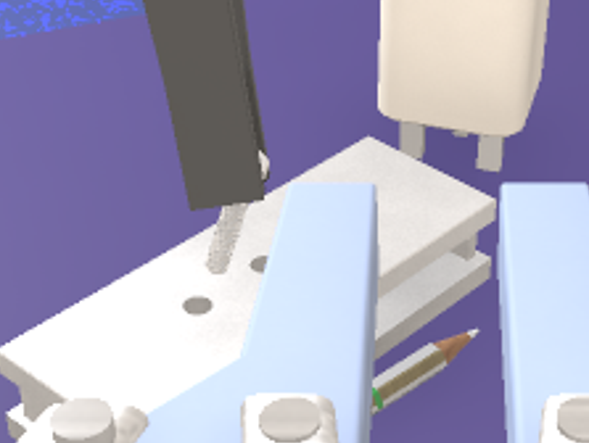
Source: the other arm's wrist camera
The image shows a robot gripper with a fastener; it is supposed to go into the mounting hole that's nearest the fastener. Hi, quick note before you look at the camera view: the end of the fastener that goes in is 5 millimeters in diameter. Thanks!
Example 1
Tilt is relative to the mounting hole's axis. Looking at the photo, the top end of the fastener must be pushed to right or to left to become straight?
left
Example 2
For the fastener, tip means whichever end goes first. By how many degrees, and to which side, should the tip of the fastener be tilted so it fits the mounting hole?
15° to the right
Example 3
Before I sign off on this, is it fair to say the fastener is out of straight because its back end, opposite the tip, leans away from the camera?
No
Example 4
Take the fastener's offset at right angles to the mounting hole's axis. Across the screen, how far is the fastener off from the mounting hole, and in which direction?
4 mm to the right
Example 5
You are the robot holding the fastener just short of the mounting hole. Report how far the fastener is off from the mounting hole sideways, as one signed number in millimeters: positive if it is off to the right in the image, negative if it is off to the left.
+4 mm
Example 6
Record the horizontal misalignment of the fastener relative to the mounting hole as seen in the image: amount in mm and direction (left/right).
4 mm right
